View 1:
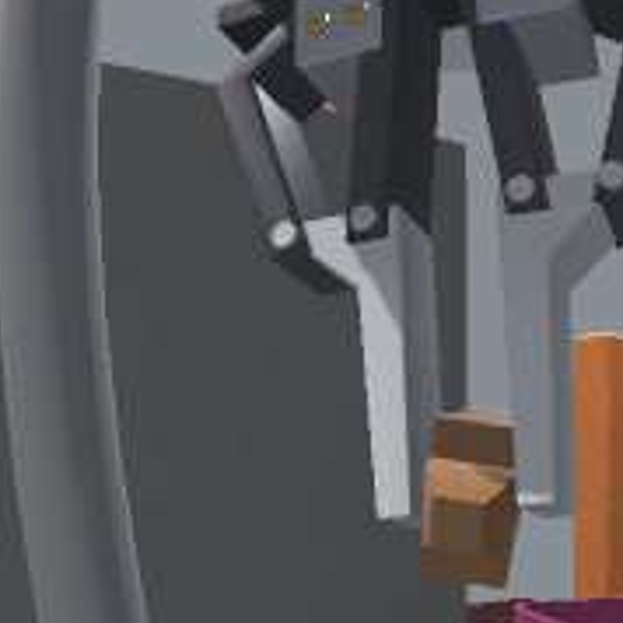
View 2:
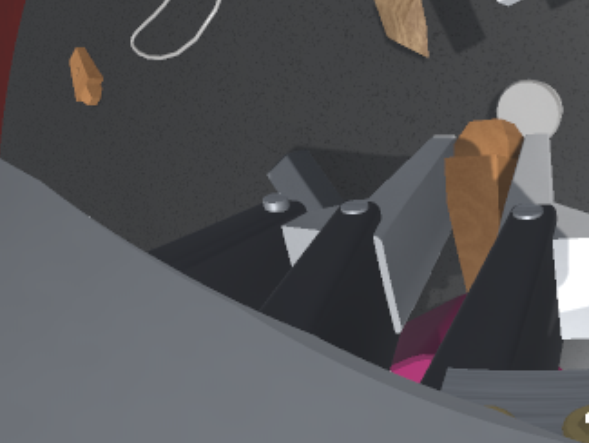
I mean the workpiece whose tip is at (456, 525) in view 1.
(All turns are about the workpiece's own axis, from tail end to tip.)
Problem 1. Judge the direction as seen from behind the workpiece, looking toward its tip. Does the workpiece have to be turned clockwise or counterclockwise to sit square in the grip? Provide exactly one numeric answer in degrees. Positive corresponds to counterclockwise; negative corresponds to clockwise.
-16
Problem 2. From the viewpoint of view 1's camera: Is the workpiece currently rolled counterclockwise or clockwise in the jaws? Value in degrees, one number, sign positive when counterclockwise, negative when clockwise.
-16
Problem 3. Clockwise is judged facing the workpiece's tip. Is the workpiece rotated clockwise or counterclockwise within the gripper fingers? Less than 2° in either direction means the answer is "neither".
Clockwise
